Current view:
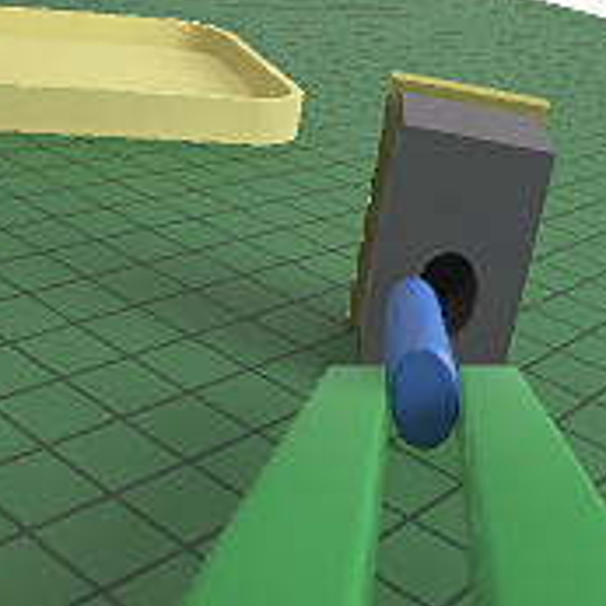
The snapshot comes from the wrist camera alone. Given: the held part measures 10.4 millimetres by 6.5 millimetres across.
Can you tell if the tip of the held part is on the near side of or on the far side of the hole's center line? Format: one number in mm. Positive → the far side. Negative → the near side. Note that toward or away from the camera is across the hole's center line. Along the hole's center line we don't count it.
-2.2

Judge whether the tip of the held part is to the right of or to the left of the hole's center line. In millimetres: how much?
4.2 mm left

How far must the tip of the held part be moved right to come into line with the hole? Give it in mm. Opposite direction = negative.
4.2

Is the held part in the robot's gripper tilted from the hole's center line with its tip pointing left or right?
left

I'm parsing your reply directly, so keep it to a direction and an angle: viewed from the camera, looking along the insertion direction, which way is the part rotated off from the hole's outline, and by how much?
counterclockwise 11°

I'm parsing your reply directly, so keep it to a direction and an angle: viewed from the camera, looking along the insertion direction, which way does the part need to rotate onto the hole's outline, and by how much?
clockwise 11°

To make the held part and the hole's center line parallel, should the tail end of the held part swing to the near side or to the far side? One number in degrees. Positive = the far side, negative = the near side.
8

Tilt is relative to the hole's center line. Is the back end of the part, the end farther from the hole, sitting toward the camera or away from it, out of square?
Toward the camera

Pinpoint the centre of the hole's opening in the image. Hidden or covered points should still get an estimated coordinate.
[444, 297]

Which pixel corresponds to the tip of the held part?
[412, 320]

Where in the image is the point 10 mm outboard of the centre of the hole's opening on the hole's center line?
[448, 329]

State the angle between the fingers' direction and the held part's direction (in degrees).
4

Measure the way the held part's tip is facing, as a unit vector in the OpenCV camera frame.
[-0.04, -0.22, 0.97]

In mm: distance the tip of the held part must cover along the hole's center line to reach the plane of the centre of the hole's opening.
11.6 mm

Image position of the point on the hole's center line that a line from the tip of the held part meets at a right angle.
[448, 334]

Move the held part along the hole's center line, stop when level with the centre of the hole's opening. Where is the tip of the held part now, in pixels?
[410, 283]
